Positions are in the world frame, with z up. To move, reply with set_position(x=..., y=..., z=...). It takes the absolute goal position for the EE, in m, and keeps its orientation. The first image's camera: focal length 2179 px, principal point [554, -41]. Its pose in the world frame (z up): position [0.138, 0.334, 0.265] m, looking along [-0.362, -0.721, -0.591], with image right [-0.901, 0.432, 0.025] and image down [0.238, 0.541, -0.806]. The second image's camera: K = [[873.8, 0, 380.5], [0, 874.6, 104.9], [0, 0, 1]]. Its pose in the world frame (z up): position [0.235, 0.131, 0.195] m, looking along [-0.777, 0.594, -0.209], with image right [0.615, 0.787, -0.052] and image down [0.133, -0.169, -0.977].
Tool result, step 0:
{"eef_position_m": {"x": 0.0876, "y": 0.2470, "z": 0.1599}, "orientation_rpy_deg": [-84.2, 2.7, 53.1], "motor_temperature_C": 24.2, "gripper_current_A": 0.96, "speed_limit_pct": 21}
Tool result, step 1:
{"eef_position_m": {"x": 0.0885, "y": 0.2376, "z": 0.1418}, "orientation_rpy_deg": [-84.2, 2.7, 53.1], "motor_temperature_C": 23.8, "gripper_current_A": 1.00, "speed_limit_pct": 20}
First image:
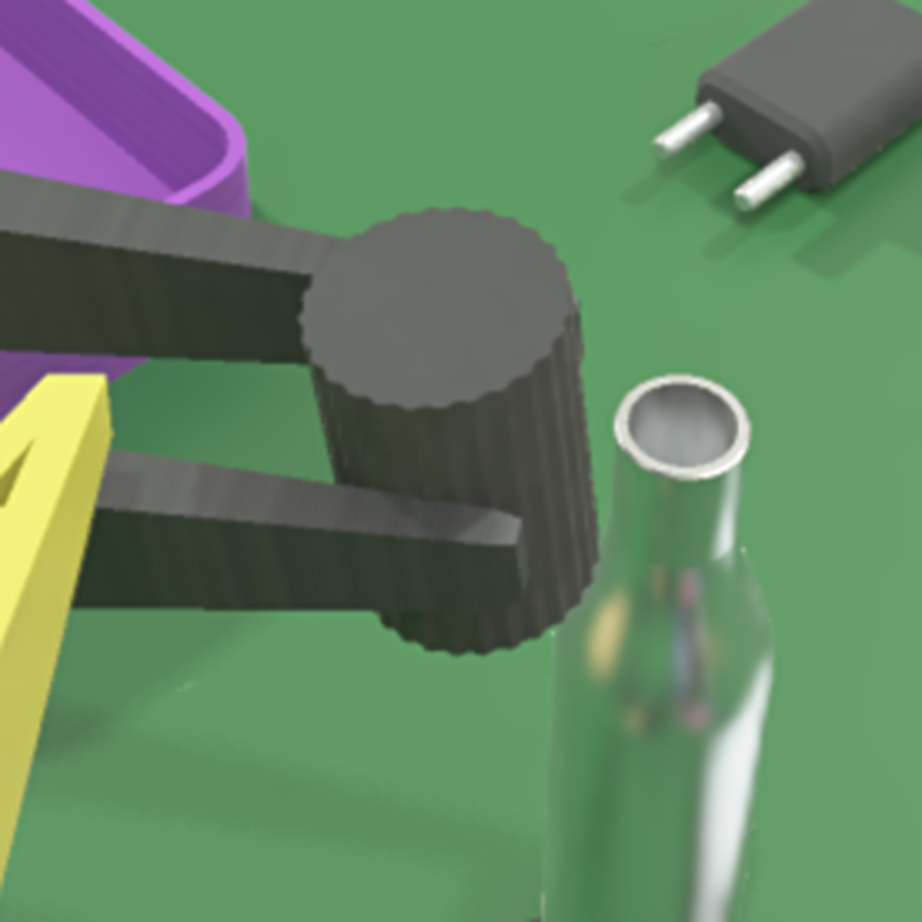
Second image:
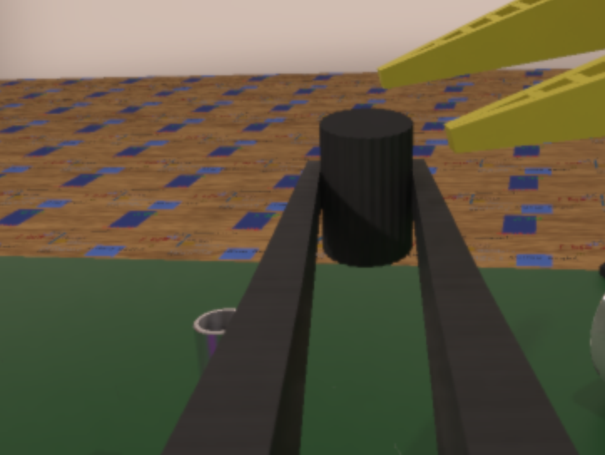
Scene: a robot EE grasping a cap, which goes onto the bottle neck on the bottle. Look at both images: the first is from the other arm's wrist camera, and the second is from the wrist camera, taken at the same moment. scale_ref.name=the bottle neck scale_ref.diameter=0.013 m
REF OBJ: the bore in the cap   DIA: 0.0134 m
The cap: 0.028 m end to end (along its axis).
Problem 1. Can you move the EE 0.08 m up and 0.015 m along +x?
set_position(x=0.1035, y=0.2376, z=0.2218)
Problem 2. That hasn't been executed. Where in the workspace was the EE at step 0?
{"x": 0.0876, "y": 0.2470, "z": 0.1599}
